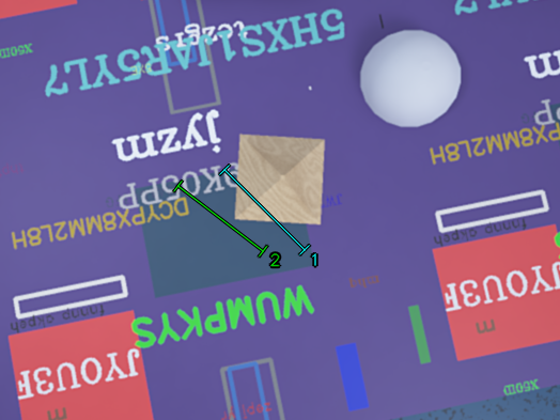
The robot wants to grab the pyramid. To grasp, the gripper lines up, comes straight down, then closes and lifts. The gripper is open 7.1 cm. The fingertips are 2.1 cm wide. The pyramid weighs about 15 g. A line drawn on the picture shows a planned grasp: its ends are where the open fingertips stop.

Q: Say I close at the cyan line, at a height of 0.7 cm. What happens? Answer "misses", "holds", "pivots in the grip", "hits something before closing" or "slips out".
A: slips out
